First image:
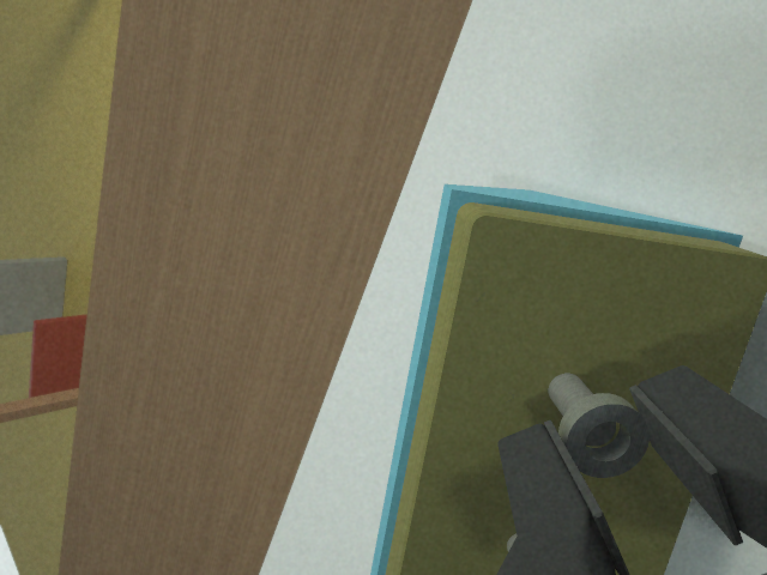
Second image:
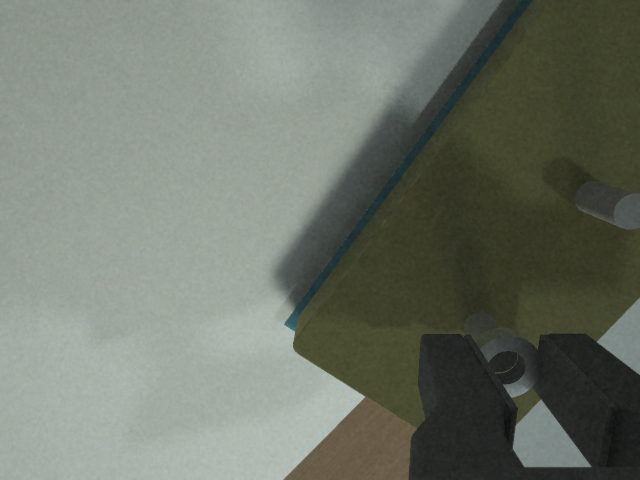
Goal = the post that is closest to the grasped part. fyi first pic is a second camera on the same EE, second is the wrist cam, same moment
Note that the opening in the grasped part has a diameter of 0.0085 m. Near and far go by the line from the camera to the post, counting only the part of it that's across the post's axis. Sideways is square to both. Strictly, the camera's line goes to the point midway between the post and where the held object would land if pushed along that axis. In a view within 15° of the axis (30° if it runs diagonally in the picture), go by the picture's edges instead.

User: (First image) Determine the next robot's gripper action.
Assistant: It's lined up and straight, so push it straight on.
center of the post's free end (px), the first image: (596, 428)
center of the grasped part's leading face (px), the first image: (597, 428)
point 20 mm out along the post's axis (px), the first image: (645, 492)
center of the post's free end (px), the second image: (500, 357)
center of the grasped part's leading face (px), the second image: (499, 357)
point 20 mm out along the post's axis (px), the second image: (534, 409)
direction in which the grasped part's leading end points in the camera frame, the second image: [0.05, -0.27, 0.96]
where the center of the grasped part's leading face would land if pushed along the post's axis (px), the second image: (499, 357)
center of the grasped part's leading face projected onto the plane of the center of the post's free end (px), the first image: (597, 428)
